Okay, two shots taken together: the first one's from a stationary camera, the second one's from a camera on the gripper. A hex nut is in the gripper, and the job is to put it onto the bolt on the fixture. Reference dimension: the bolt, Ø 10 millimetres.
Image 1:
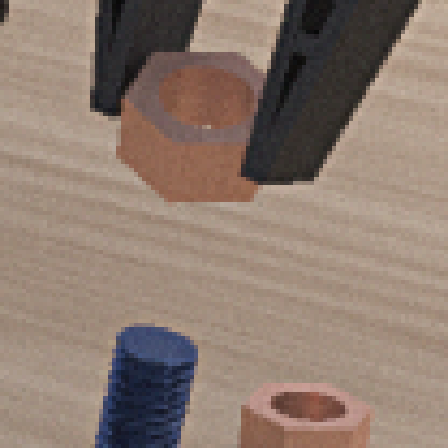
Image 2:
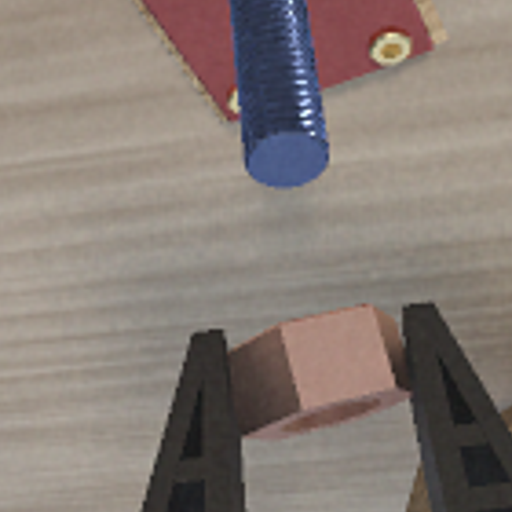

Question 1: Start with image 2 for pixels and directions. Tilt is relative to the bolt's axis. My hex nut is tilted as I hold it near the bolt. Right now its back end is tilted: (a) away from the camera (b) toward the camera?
a
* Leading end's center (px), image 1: (198, 156)
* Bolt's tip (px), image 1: (158, 342)
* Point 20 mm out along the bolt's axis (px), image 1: (193, 180)
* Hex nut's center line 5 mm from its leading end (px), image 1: (203, 121)
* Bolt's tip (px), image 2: (287, 163)
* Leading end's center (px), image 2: (309, 334)
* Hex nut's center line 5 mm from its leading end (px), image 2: (322, 381)
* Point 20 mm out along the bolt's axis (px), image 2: (306, 311)
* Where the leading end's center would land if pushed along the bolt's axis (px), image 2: (287, 162)
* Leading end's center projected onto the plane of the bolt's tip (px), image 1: (158, 342)
